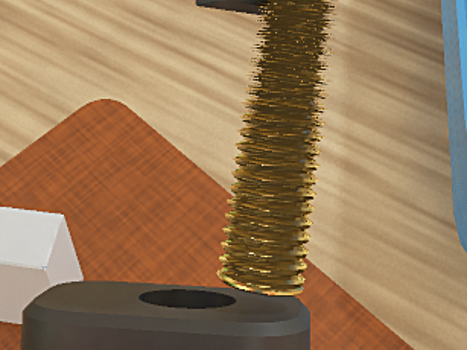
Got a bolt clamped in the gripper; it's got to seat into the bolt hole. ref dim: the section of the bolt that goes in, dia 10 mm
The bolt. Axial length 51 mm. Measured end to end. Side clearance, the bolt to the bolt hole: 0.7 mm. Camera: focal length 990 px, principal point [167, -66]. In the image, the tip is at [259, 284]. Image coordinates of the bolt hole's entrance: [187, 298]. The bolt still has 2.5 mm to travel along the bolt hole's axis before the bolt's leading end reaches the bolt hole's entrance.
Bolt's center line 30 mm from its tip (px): [296, 18]
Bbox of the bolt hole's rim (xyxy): [138, 289, 236, 308]
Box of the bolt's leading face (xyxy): [217, 271, 302, 297]
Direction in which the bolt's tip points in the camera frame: [-0.15, 0.99, -0.09]
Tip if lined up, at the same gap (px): [187, 276]
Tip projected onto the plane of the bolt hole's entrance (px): [259, 307]
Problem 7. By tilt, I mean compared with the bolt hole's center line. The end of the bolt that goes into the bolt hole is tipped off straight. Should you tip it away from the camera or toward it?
toward
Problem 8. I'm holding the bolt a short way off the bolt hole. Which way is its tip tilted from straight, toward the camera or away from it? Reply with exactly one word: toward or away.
away
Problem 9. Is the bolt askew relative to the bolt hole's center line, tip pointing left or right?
Left
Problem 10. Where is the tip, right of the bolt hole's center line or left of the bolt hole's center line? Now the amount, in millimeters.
Right, 8 mm
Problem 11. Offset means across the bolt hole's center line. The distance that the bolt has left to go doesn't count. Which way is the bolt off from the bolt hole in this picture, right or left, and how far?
Right, 8 mm
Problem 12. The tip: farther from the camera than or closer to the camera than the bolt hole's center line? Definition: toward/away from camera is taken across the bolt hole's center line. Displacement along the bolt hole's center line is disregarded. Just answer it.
Closer
